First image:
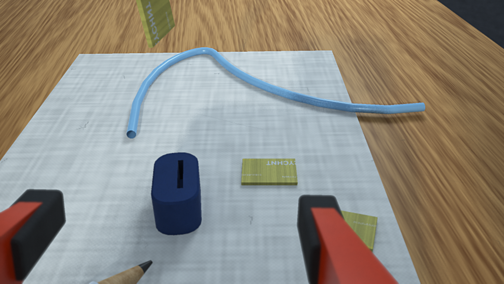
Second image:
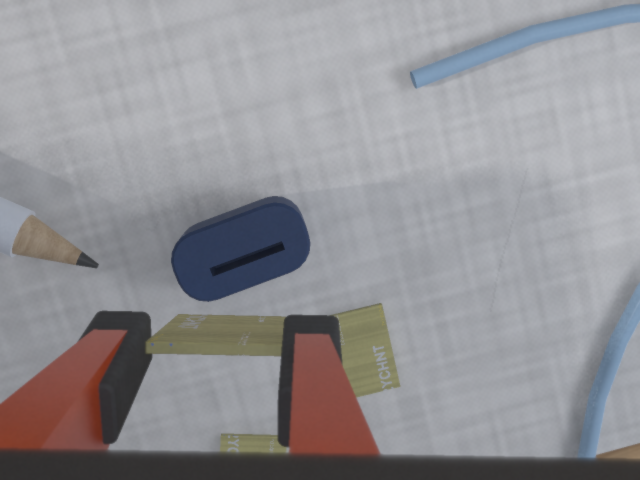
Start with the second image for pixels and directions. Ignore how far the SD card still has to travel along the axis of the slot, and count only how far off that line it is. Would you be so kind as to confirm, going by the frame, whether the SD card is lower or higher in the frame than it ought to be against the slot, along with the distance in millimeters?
Higher, 1.1 mm

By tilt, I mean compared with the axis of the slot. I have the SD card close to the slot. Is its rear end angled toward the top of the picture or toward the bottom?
Top

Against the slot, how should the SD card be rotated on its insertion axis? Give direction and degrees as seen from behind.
Anticlockwise 22°

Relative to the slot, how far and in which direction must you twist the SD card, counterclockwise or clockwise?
Twist it 22° counterclockwise.

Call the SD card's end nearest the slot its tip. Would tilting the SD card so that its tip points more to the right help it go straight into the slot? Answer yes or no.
no
